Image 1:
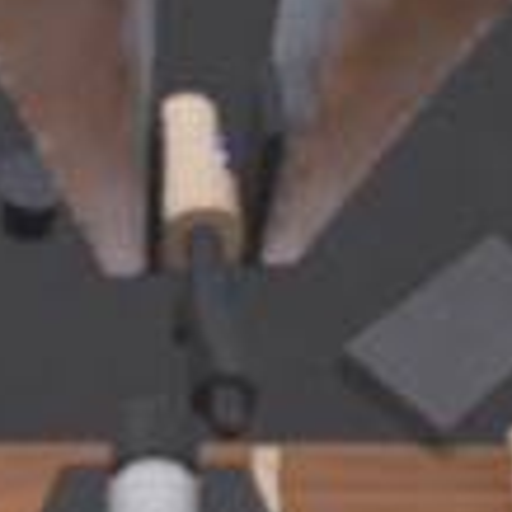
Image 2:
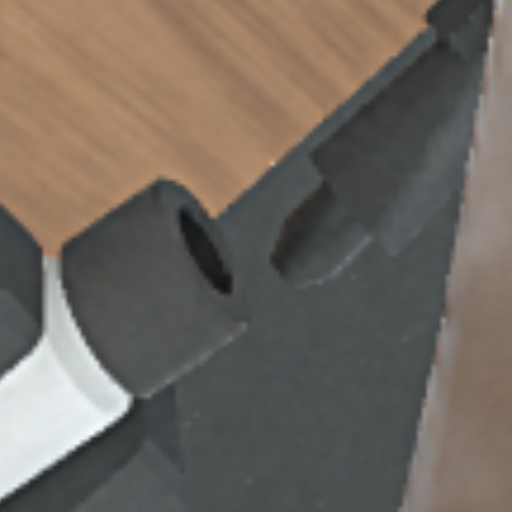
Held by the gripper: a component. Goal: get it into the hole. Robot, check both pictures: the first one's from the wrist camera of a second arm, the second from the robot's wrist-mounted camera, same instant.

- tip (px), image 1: [228, 436]
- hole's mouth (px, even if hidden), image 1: [155, 419]
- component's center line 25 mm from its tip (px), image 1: [209, 289]
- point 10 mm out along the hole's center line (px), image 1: [155, 342]
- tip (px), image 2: [282, 273]
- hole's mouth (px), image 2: [205, 250]
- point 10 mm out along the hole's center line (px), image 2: [347, 152]
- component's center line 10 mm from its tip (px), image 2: [400, 156]
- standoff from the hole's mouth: 1 mm
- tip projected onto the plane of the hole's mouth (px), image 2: [272, 280]
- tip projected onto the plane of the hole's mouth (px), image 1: [229, 441]

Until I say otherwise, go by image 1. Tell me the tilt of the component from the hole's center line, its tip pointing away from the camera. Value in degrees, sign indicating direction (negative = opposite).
-12.1

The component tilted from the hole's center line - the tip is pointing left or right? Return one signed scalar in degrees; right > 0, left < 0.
3.7

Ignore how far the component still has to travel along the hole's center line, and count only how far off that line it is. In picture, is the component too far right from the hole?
Yes

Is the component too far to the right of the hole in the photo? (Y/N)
Y

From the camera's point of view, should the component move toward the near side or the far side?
Toward the near side.

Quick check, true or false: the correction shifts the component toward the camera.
True
